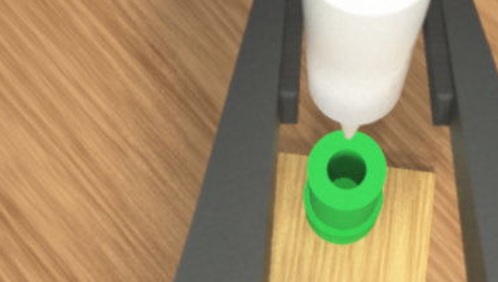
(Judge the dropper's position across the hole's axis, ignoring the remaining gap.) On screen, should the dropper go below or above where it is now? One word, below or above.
below
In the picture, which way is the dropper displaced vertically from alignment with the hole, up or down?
Up
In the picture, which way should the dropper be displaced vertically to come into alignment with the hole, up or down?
Down
